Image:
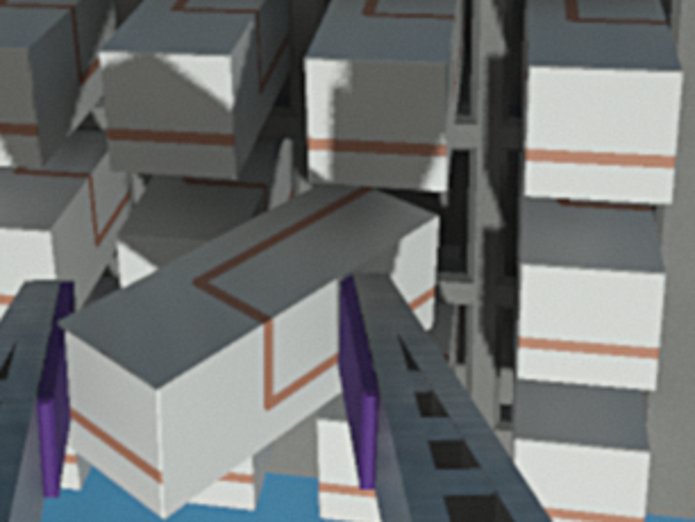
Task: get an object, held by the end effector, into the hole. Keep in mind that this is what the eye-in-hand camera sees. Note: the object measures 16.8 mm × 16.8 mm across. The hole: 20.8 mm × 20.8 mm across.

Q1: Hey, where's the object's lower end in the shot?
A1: [385, 248]
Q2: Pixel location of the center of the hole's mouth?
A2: [397, 211]
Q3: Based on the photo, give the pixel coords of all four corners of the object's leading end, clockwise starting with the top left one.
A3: [339, 173], [439, 215], [432, 325], [336, 277]
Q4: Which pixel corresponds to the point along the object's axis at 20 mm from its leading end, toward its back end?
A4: [285, 309]
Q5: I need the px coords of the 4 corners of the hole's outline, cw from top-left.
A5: [326, 144], [470, 152], [467, 277], [329, 267]
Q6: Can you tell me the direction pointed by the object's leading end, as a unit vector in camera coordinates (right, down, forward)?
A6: [0.70, -0.26, 0.67]
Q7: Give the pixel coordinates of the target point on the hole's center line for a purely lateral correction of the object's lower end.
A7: [386, 266]
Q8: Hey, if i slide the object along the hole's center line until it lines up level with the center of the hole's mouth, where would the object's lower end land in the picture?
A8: [396, 194]
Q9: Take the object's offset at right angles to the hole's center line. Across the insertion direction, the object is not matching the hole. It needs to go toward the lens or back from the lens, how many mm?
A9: Back from the lens, 2.8 mm.
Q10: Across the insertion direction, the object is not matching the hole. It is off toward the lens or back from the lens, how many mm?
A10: Toward the lens, 2.8 mm.
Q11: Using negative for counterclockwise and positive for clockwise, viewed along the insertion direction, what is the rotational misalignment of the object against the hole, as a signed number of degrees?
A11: +3°
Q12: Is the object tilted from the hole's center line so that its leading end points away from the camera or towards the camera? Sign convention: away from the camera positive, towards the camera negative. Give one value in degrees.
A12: -5
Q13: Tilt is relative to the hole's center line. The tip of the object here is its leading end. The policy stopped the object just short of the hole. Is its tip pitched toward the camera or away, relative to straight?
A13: Its tip is pitched toward the camera.
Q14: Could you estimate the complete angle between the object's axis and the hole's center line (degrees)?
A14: 32°
